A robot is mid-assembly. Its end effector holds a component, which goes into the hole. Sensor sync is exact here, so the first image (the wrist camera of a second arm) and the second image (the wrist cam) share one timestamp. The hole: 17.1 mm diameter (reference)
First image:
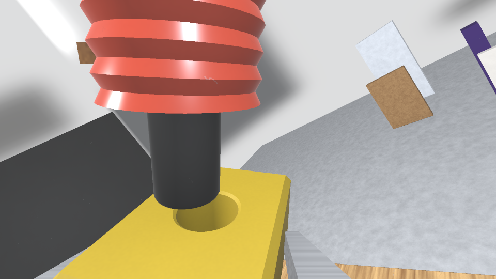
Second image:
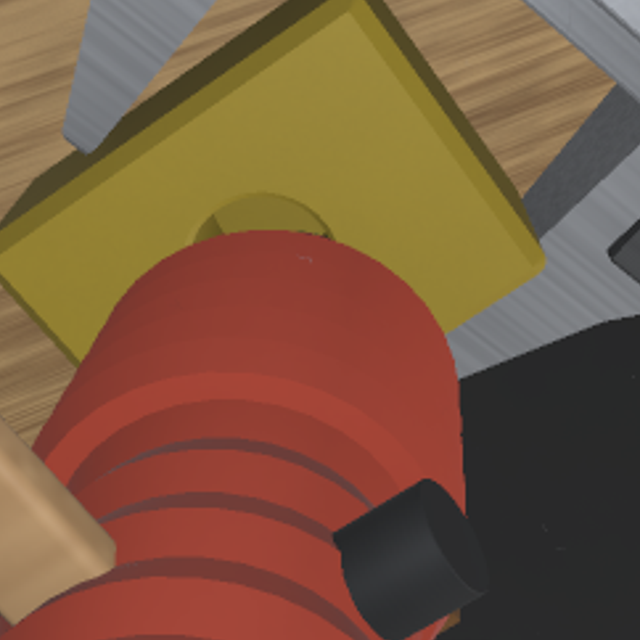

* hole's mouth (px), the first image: (207, 207)
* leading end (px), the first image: (188, 191)
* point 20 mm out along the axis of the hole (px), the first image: (202, 140)
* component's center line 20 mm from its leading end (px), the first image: (185, 115)
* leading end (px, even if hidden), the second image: (300, 296)
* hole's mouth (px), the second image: (261, 266)
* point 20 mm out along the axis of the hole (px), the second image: (248, 343)
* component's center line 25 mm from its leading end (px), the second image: (273, 408)
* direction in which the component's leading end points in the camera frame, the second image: [-0.01, -0.31, 0.95]
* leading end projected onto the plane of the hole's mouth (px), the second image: (302, 273)
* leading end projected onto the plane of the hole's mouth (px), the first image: (190, 213)
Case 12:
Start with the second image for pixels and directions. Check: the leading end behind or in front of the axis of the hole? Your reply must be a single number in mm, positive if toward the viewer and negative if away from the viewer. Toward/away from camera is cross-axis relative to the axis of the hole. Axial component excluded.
-0.2
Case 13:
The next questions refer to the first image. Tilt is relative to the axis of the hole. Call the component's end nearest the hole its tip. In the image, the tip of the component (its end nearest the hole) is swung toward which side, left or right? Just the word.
left
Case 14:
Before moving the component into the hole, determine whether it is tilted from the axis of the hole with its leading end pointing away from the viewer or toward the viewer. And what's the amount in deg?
1 degree toward
